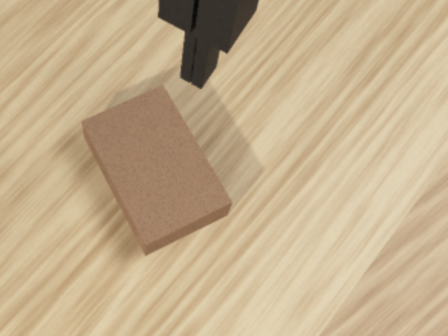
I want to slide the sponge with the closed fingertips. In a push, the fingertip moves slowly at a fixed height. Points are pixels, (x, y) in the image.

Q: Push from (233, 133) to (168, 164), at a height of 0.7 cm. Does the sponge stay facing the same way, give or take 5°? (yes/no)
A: yes
